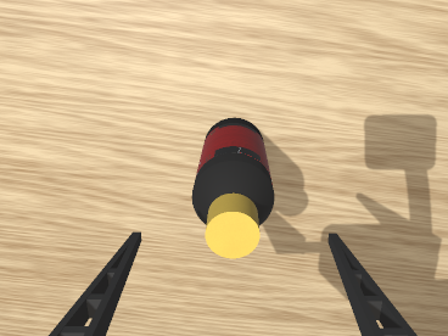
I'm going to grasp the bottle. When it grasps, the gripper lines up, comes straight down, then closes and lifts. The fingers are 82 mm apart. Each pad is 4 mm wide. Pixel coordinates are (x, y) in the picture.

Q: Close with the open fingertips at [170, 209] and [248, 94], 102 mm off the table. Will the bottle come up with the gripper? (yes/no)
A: no
